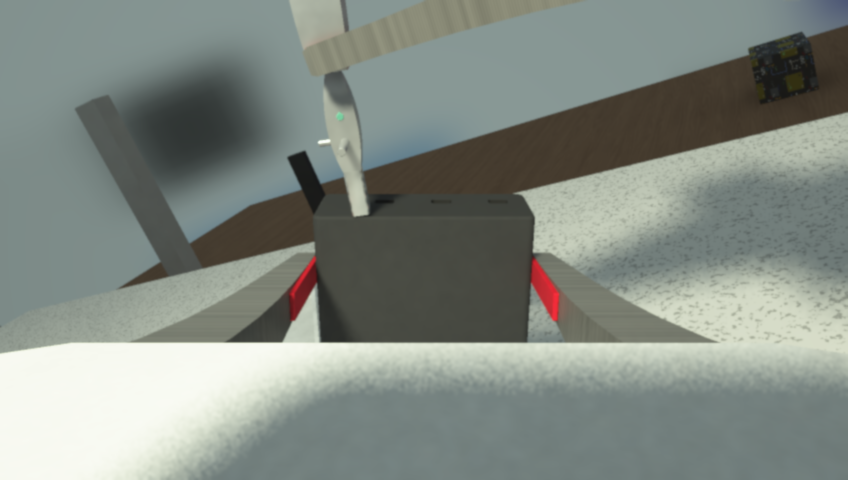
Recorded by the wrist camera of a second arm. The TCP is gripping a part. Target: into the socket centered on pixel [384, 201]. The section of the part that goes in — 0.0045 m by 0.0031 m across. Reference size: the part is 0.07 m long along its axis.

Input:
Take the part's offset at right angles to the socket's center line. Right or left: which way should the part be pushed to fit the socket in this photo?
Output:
It should be pushed to the right.
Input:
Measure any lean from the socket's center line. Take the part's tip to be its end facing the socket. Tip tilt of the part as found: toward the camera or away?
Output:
As found, the tip is tilted 6° away from the camera.
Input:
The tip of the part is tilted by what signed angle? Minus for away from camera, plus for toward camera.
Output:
-6°
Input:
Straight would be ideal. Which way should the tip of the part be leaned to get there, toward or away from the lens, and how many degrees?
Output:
Toward the lens, 6°
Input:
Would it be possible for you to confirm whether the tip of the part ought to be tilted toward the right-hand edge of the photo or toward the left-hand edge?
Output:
It ought to be tilted toward the left-hand edge.
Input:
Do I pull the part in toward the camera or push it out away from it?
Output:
Push it out away from the camera, 12 mm.
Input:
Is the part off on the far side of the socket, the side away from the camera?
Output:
No
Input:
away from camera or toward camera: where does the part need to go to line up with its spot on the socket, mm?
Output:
away from camera, 12 mm
